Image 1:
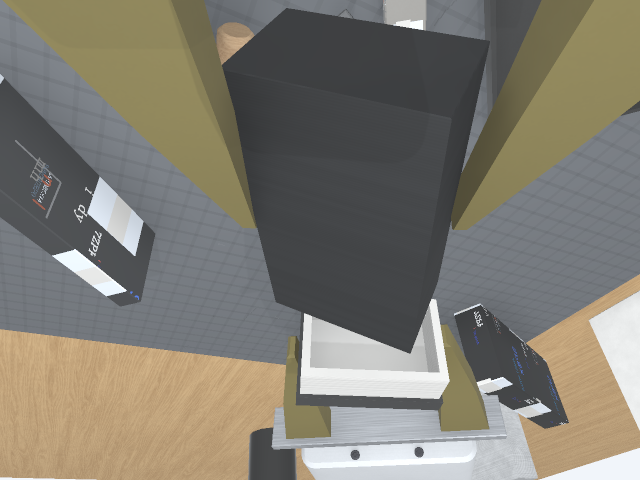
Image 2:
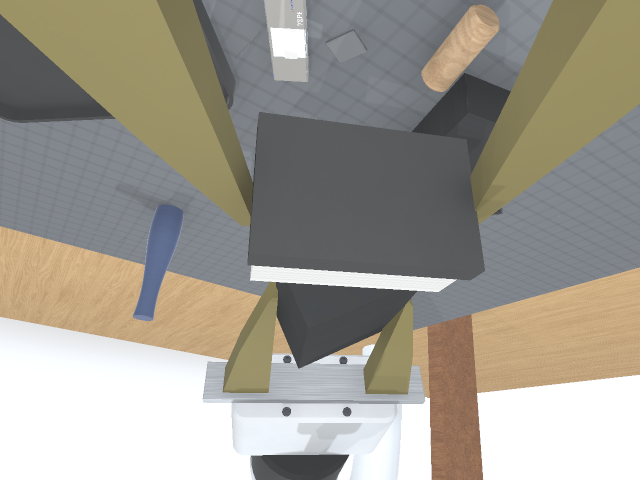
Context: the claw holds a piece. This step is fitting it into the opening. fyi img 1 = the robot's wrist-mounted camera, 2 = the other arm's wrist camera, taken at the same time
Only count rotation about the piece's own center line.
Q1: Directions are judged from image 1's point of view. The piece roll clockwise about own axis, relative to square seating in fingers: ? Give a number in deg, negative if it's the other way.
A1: 24
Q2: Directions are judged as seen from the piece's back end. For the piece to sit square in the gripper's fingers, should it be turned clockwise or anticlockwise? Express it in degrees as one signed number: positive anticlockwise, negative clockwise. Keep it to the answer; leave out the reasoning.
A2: 24
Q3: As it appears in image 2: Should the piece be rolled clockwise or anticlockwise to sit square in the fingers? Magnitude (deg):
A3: Clockwise, 24 deg
